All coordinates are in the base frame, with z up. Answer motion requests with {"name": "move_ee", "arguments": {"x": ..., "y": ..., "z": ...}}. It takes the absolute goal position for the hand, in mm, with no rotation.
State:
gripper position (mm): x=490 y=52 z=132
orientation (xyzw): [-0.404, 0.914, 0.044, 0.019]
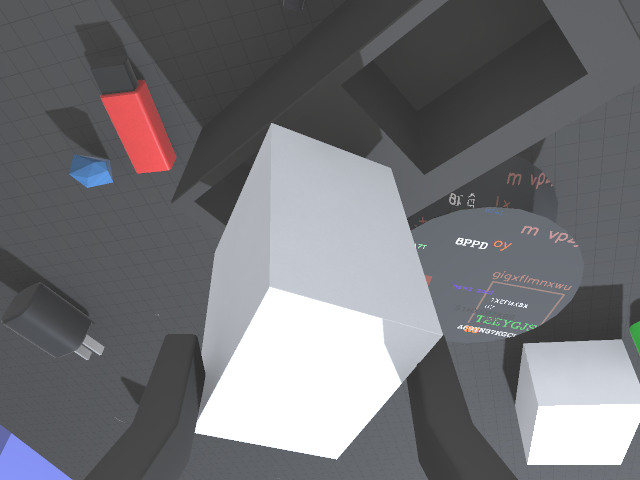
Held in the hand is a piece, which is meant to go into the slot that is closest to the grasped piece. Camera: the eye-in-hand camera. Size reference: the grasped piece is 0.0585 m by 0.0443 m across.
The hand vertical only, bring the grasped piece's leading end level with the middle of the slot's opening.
{"name": "move_ee", "arguments": {"x": 490, "y": 52, "z": 120}}
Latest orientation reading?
[-0.404, 0.914, 0.044, 0.019]
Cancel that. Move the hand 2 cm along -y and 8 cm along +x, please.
{"name": "move_ee", "arguments": {"x": 570, "y": 32, "z": 132}}
